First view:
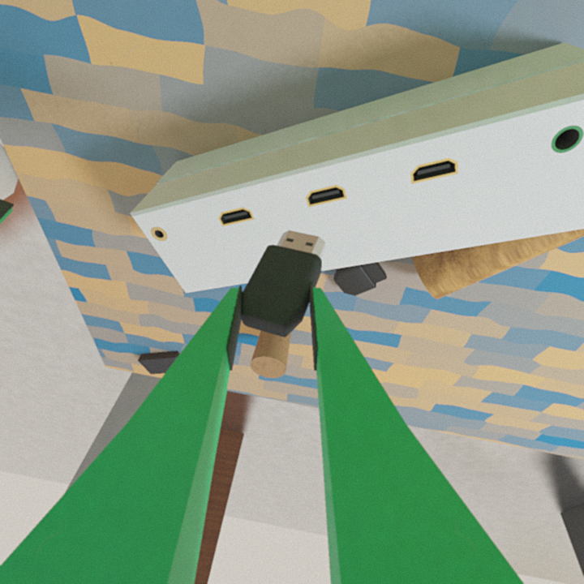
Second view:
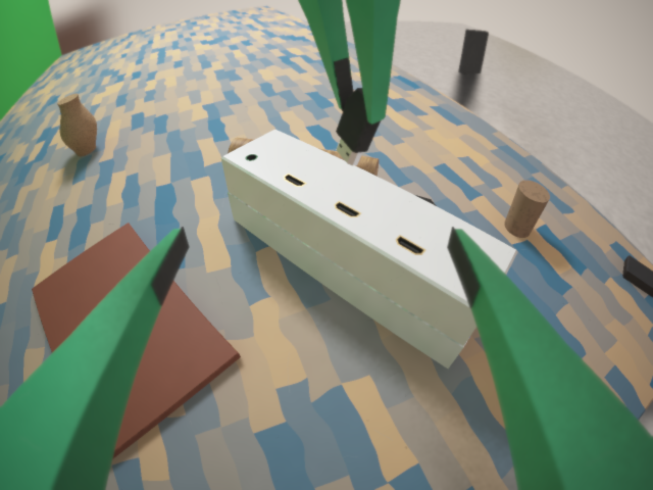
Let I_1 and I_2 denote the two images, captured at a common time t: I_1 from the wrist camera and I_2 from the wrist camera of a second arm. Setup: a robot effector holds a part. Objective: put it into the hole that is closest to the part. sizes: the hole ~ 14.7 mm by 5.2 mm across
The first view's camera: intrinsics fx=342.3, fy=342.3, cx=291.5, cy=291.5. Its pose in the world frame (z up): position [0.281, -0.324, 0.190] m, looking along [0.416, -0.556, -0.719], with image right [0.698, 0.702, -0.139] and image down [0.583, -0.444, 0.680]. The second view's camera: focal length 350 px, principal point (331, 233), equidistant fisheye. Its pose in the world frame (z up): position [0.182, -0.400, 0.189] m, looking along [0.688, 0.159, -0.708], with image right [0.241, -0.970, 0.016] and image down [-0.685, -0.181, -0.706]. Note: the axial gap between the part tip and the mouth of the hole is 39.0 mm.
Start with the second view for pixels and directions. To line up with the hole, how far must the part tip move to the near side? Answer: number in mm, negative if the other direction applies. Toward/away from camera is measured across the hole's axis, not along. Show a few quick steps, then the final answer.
The second view: tip at (345, 156), hole at (346, 209)
The first view: tip at (304, 237), hole at (325, 195)
Let g be the gap along the axis, d the offset away from the second view's camera, and s the offset to the right in the second view
s ≈ -2.0 mm
In the second view it looks 25.0 mm out along the axis: 0.75 g + 0.66 d = 25.0
In the first view it looks -4.7 mm across the axis (right is positive): 0.86 d - 0.52 s = -4.7
Solving: g = 39.2 mm, d = -6.7 mm
Final answer: -6.7

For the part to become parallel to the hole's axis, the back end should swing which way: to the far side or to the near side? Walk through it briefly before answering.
Tip at (345, 156)
20 mm back along its center line: (359, 121)
If it were straight, that would be at (346, 118)
The difference has a component of 1.2 px to the near side
At about 1.01 px/mm, that's 1.2 / 1.01 = 1.2 mm
Its back end leans asin(1.2 / 20) = 3° that way, so its tip points to the far side
Final answer: Far side

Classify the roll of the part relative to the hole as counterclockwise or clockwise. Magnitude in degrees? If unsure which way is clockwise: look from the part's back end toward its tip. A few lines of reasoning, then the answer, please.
Across its tip, its midline runs from (337, 147) to (353, 166)
Matched to the hole, that would run from (334, 148) to (356, 165)
So it's rolled about 18° clockwise
Final answer: 18 degrees clockwise

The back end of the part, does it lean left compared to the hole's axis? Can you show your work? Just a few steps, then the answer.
Tip at (345, 156)
20 mm back along its center line: (359, 121)
If it were straight, that would be at (346, 118)
The difference has a component of 12.3 px right
At about 2.31 px/mm, that's 12.3 / 2.31 = 5.3 mm
Its back end leans asin(5.3 / 20) = 15° that way, so its tip points left
Final answer: No
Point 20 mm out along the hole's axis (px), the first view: (321, 221)
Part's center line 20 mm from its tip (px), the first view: (281, 286)
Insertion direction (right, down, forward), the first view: [0.14, -0.68, 0.72]
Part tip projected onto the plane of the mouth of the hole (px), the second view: (342, 217)
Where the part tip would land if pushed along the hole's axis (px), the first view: (315, 182)
